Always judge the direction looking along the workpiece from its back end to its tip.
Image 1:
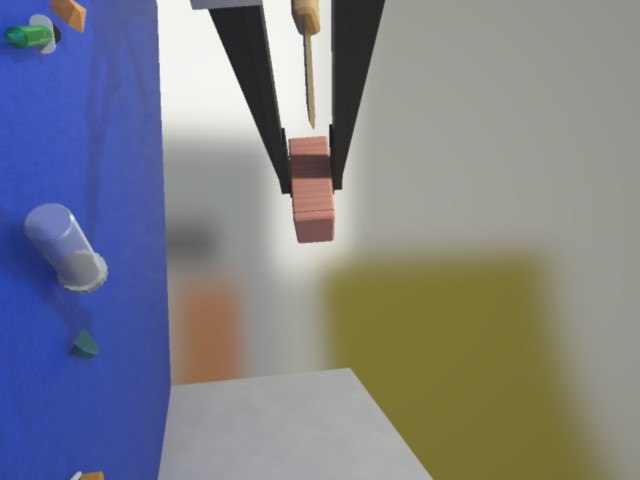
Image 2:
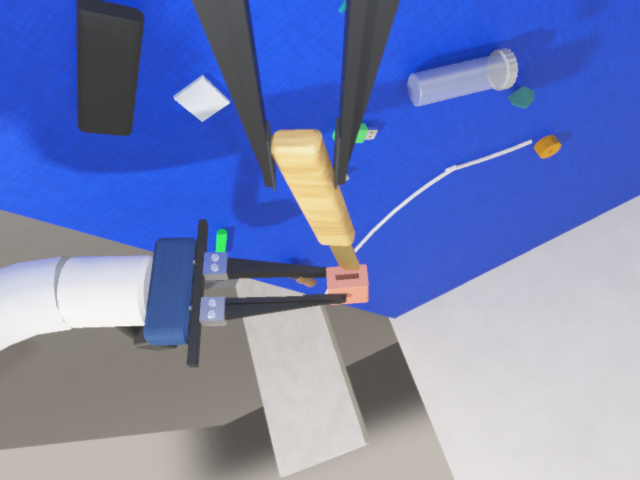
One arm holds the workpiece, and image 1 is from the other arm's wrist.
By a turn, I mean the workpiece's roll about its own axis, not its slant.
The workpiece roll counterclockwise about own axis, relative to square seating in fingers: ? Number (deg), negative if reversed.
-11
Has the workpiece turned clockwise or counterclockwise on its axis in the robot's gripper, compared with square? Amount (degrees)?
Clockwise, 11 deg
